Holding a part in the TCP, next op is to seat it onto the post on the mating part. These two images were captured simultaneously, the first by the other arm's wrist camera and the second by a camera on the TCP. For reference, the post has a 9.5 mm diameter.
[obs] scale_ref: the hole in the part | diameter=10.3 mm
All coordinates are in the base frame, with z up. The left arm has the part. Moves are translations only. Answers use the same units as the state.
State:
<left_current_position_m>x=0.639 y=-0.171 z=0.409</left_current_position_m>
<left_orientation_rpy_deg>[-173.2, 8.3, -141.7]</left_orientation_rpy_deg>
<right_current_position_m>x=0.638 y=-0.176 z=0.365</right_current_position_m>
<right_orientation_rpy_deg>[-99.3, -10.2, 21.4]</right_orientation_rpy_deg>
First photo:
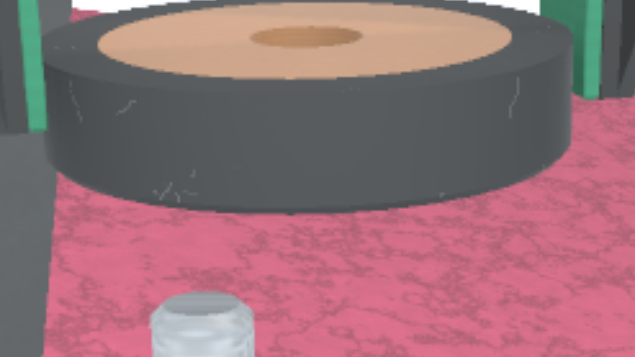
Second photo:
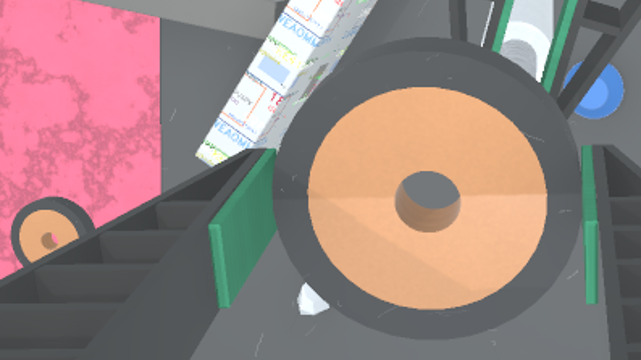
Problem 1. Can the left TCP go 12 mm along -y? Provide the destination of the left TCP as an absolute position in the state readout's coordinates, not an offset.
x=0.639 y=-0.183 z=0.409
